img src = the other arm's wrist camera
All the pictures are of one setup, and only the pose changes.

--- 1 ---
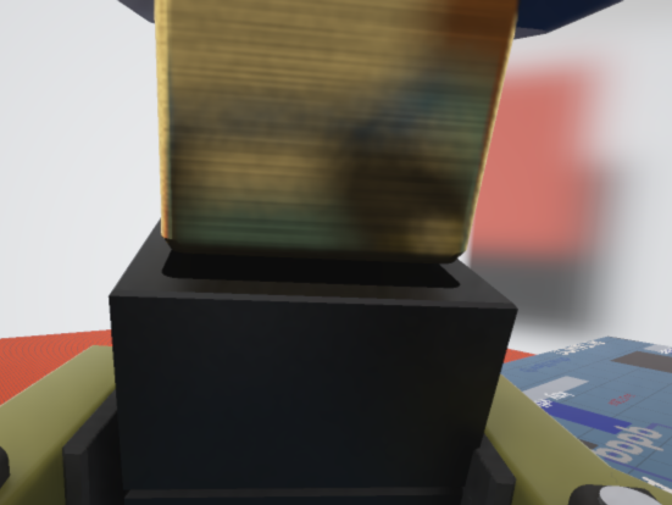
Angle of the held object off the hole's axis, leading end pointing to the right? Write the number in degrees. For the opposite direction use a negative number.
0

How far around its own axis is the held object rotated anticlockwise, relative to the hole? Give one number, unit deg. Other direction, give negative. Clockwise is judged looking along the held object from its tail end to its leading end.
0

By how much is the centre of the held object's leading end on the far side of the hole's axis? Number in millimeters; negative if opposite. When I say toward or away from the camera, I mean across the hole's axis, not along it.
0.0

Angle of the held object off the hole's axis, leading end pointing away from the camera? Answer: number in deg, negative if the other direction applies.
0
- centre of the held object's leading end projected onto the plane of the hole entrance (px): (301, 239)

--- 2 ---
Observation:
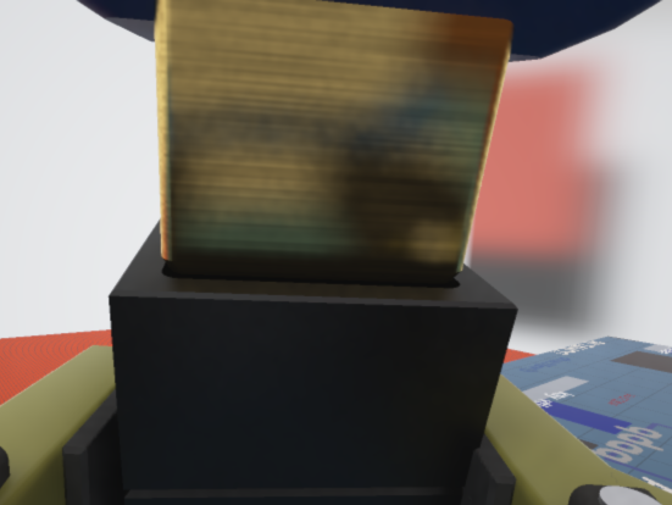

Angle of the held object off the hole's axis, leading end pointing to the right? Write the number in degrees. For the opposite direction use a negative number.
0

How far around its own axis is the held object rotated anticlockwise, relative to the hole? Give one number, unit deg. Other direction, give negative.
0

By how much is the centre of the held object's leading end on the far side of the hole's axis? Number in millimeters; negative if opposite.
-0.1

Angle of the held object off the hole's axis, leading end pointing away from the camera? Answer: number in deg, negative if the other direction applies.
0
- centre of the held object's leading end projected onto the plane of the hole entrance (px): (301, 239)

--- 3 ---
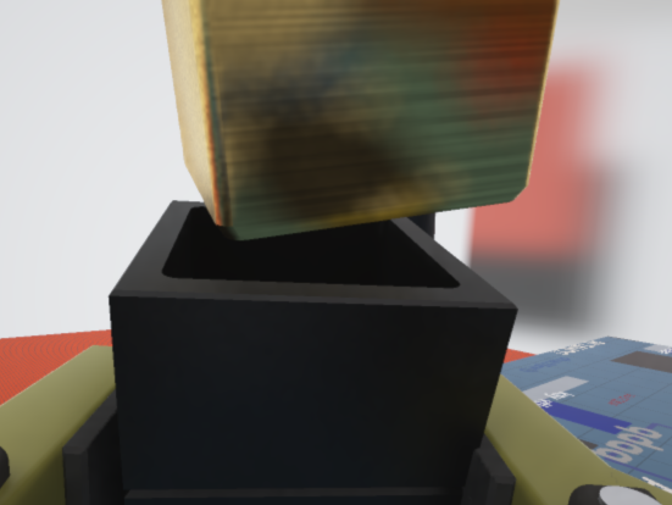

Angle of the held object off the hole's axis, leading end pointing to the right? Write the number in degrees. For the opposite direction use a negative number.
+6

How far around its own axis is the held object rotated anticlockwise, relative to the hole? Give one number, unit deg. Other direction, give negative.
+12

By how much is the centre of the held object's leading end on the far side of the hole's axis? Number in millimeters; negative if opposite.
-2.7

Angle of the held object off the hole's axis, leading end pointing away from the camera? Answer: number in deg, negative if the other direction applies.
+4
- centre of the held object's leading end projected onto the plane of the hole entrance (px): (323, 247)

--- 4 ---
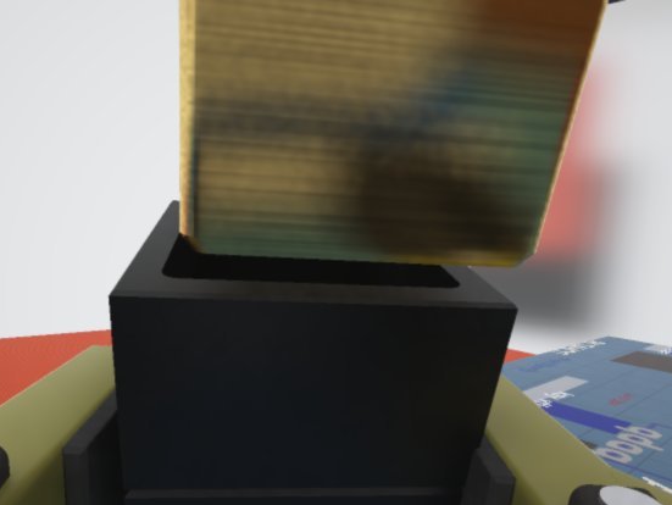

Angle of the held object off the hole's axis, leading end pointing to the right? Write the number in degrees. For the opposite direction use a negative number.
-1

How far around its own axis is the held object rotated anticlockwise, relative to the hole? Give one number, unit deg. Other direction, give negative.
+1

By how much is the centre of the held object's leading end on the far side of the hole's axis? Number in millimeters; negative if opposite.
-6.5

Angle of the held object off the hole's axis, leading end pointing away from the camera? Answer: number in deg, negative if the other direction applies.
0
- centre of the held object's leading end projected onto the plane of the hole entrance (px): (329, 257)
